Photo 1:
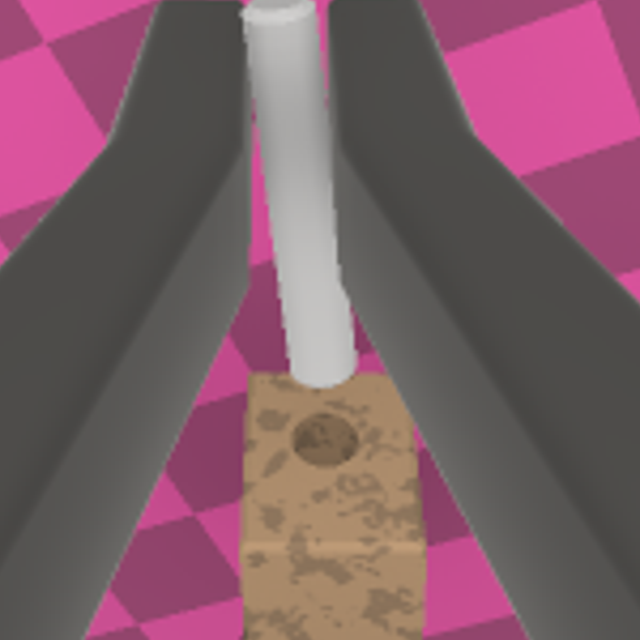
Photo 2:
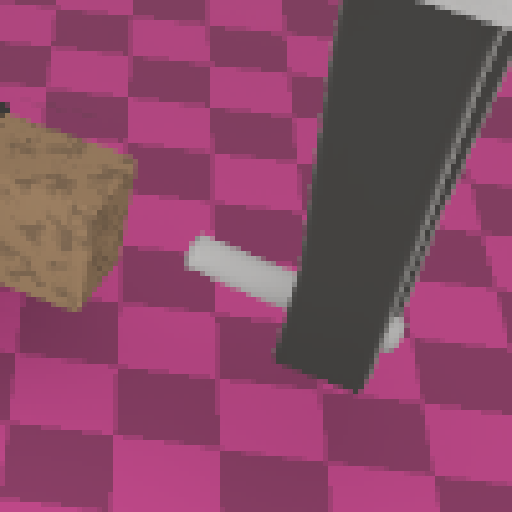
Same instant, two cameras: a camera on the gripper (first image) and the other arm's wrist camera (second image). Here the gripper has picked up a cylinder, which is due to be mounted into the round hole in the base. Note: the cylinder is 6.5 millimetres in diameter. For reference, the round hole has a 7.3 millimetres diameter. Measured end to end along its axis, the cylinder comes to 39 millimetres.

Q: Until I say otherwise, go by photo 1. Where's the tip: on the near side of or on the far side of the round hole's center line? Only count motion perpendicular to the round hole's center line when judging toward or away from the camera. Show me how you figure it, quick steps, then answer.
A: Photo 1: tip at [324, 372], round hole at [325, 439]
Photo 2: tip at [190, 248], round hole at [108, 243]
Let g be the gap along the axis, d the offset away from photo 1's camera, and s the offset to the right in photo 1
s ≈ 0.0 mm
In photo 1 it looks 6.2 mm out along the axis: 0.66 g + 0.75 d = 6.2
In photo 2 it looks 13.9 mm out along the axis: 0.97 g + 0.15 d - 0.2 s = 13.9
Solving: g = 15.1 mm, d = -5.0 mm
Answer: Near side

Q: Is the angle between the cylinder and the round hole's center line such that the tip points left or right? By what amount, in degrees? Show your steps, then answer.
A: Tip at [324, 372]
30 mm back along its center line: [289, 97]
If it were straight, that would be at [321, 118]
The difference has a component of 32.0 px left
At about 11.42 px/mm, that's 32.0 / 11.42 = 2.8 mm
Its tail end leans asin(2.8 / 30) = 5° that way, so its tip points right
Answer: Right, 5 degrees

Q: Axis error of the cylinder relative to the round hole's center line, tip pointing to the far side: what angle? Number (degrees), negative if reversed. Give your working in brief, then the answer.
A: Tip at [324, 372]
30 mm back along its center line: [289, 97]
If it were straight, that would be at [321, 118]
The difference has a component of 25.0 px to the far side
At about 6.35 px/mm, that's 25.0 / 6.35 = 3.9 mm
Its tail end leans asin(3.9 / 30) = 7° that way, so its tip points to the near side
Answer: -7
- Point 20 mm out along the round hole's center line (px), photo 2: [209, 281]
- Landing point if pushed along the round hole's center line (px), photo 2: [112, 220]
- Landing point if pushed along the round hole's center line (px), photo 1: [325, 479]

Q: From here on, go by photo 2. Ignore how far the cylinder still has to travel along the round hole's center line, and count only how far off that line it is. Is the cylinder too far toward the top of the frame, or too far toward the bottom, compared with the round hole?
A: Too far toward the top

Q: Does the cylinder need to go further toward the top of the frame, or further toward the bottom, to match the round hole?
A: Further toward the bottom
